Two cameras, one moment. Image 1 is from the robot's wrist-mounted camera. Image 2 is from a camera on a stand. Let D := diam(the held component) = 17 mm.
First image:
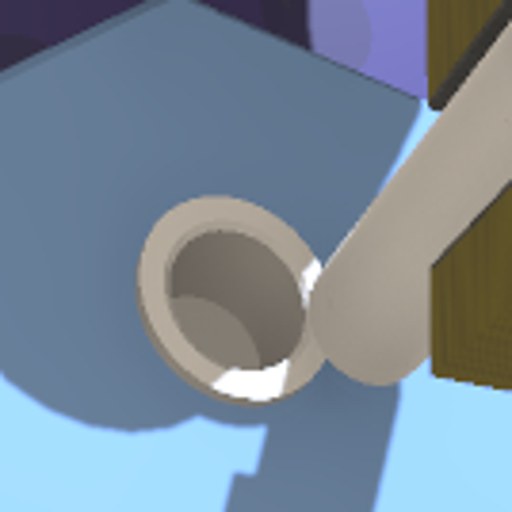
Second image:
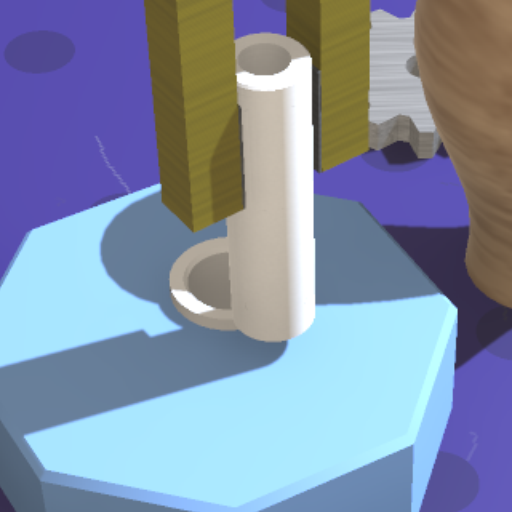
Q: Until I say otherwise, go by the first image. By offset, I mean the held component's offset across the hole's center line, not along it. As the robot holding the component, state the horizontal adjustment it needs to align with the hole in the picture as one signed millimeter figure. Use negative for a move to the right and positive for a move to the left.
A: +16.7 mm
